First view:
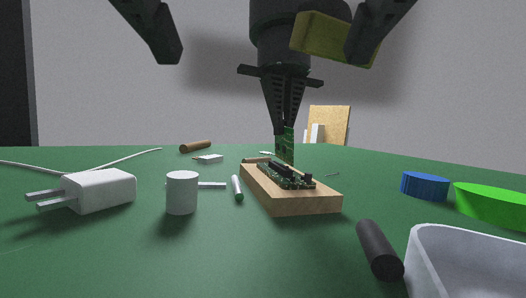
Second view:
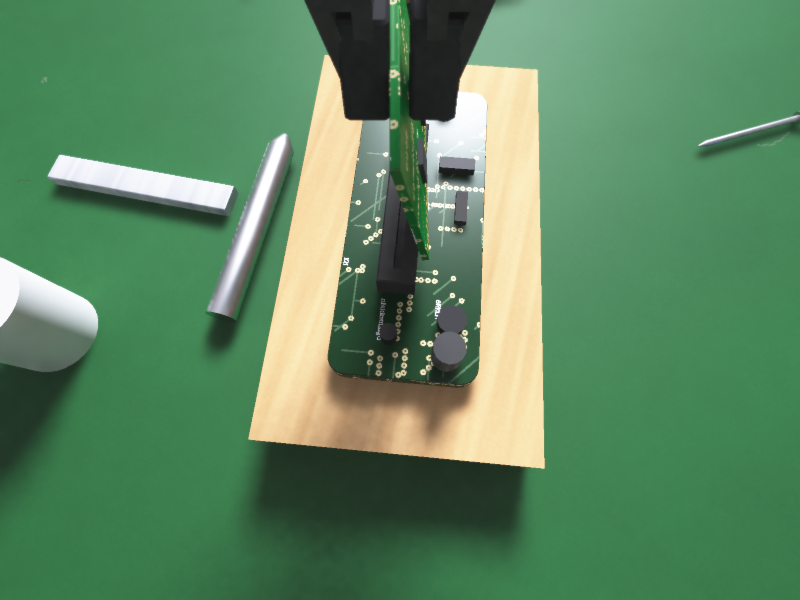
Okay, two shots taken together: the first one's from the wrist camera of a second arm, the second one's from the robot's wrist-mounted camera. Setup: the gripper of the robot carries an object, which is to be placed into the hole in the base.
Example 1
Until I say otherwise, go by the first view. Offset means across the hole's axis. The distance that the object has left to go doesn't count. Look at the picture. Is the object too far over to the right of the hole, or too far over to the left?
right

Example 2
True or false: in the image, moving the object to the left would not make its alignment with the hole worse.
True

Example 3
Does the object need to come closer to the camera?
Yes.

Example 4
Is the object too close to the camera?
No.

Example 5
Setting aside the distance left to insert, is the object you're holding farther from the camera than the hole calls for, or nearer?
Farther

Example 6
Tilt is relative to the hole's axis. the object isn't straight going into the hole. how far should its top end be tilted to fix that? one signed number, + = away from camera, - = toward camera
+9°

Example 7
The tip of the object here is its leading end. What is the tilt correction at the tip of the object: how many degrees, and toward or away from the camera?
9° toward the camera

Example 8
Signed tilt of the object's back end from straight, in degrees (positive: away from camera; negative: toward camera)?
-9°

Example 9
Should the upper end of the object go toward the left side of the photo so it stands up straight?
No

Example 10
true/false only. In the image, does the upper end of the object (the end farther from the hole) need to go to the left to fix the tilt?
false

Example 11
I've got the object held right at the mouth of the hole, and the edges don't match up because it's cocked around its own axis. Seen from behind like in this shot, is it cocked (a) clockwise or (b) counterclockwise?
b
